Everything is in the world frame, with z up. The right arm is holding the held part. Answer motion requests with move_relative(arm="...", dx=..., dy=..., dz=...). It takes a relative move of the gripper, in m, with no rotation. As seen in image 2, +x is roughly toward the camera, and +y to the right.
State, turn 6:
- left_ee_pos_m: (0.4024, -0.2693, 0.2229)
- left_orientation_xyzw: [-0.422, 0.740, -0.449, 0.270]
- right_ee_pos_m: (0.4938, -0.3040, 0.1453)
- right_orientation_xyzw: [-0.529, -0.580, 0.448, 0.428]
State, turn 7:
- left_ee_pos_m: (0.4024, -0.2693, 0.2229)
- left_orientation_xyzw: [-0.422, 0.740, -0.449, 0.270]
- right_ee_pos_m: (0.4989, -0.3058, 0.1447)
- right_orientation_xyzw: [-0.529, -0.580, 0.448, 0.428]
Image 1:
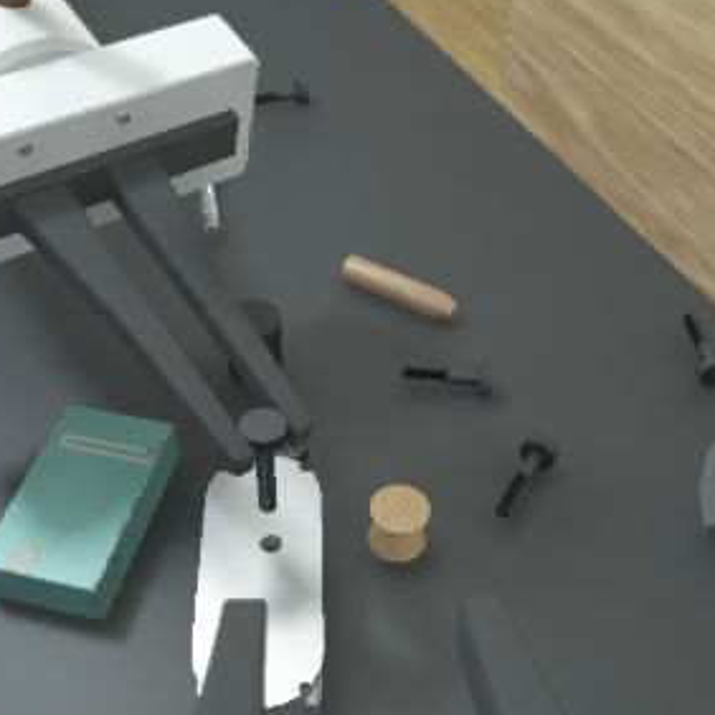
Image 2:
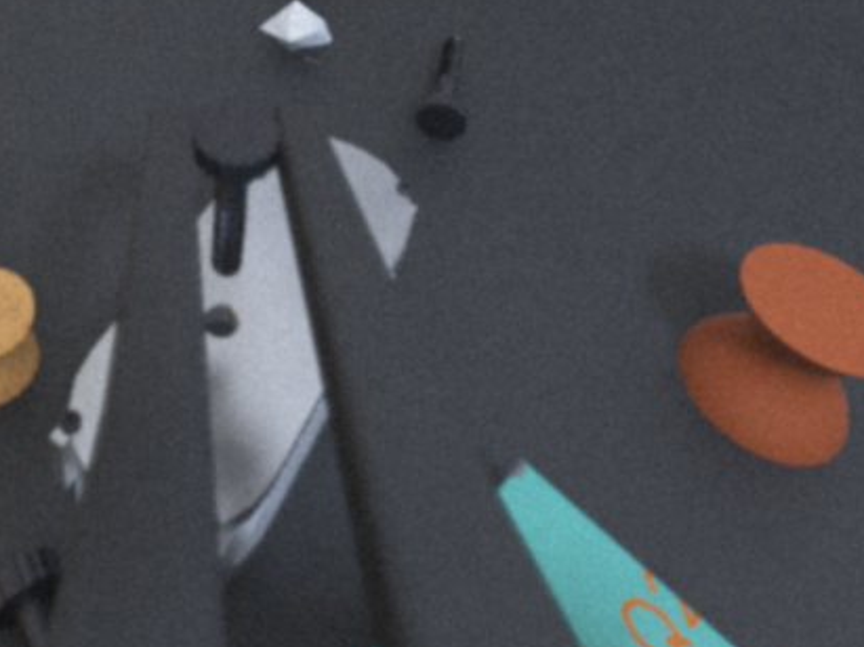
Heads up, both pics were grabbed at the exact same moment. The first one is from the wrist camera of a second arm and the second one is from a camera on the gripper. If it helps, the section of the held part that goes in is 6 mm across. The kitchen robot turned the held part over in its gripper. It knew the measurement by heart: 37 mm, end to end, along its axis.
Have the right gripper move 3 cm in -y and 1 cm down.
move_relative(arm="right", dx=0.0000, dy=-0.0300, dz=-0.0100)
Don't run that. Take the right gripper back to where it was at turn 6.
move_relative(arm="right", dx=-0.0051, dy=0.0018, dz=0.0006)
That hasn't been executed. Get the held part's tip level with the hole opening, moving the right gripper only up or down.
move_relative(arm="right", dx=0.0000, dy=0.0000, dz=-0.0194)
